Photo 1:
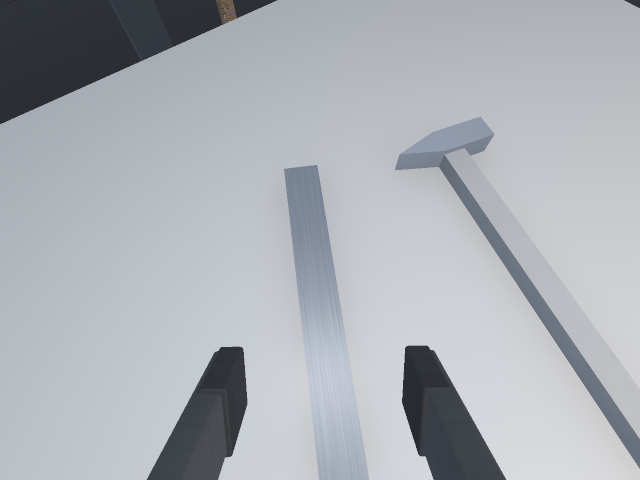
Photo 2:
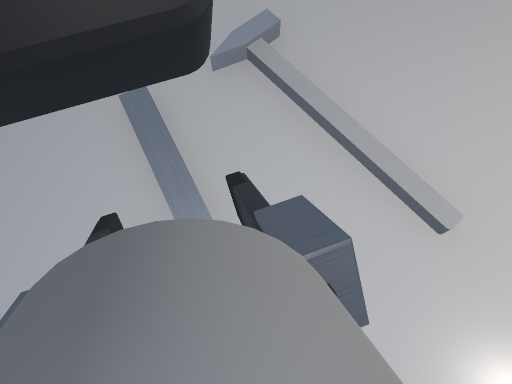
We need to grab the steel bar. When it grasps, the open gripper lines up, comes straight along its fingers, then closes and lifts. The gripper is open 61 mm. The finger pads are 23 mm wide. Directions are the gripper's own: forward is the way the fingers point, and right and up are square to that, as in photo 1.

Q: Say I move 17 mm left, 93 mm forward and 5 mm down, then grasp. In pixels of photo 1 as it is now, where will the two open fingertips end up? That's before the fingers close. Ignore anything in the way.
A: [251, 293] and [344, 292]

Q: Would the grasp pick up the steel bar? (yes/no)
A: yes

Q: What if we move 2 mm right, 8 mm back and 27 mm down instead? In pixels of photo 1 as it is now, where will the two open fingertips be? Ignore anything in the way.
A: [251, 449] and [410, 449]

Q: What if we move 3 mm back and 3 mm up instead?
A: [243, 373] and [405, 372]
